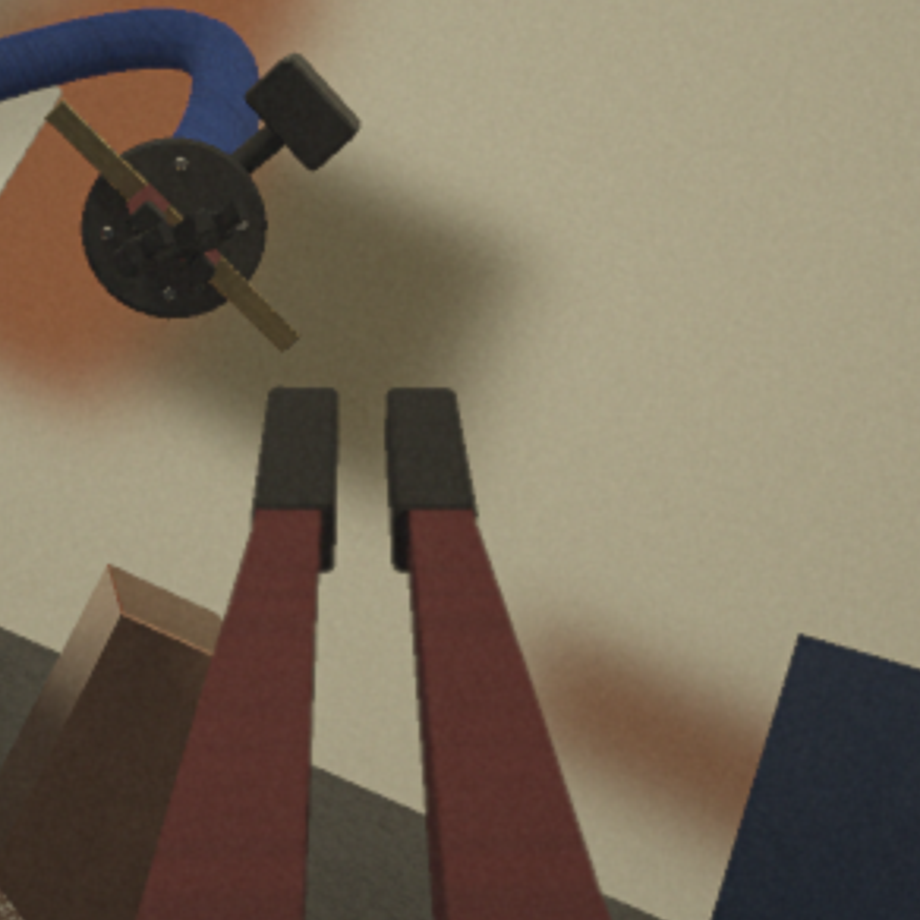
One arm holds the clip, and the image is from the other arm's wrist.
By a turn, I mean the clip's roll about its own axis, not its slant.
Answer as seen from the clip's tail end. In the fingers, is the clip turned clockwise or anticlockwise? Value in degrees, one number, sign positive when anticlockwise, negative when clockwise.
+25
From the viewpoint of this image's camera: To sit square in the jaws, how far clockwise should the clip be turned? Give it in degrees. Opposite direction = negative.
-25
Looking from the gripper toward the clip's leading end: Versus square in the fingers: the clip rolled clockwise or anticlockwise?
Anticlockwise
